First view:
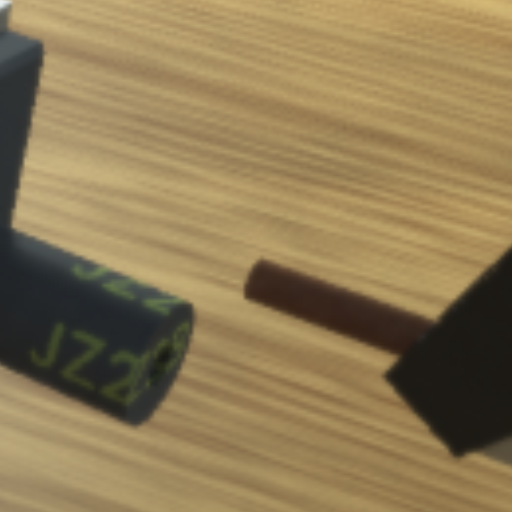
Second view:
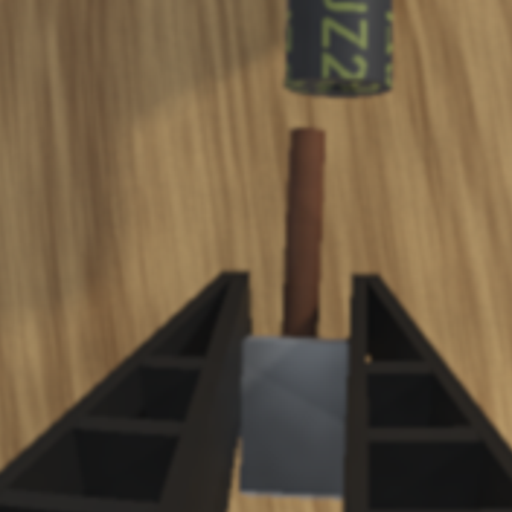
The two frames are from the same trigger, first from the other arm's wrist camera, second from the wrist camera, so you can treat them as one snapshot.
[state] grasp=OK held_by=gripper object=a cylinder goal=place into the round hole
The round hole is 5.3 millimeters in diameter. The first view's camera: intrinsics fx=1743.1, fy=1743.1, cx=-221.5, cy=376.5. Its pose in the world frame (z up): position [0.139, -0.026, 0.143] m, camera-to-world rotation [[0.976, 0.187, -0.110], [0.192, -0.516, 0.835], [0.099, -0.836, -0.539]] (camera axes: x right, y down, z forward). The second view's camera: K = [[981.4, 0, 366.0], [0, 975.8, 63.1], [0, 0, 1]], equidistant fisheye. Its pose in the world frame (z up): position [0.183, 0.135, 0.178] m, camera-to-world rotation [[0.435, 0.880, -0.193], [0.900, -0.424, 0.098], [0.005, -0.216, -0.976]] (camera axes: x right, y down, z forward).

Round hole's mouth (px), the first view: (160, 364)
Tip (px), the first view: (254, 279)
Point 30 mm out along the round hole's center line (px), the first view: (423, 480)
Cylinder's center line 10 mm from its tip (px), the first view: (347, 313)
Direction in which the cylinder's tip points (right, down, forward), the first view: [-0.78, -0.37, 0.51]
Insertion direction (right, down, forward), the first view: [-0.79, -0.40, 0.47]
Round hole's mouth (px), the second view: (338, 88)
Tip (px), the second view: (307, 131)
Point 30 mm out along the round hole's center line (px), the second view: (335, 305)
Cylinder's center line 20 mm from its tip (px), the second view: (301, 295)
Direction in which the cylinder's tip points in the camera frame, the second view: [0.03, -0.97, 0.26]
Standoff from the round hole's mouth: 8 mm
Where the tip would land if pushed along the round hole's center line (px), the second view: (309, 63)
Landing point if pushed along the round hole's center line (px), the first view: (179, 249)
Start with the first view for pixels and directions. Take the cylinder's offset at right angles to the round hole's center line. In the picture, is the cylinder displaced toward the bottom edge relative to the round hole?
No
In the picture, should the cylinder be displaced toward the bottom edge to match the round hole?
Yes
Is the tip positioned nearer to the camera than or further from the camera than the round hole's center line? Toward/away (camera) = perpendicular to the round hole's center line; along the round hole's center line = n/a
Nearer
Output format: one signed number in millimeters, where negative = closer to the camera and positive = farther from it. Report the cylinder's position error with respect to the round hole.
-11
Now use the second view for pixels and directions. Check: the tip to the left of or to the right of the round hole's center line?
Left
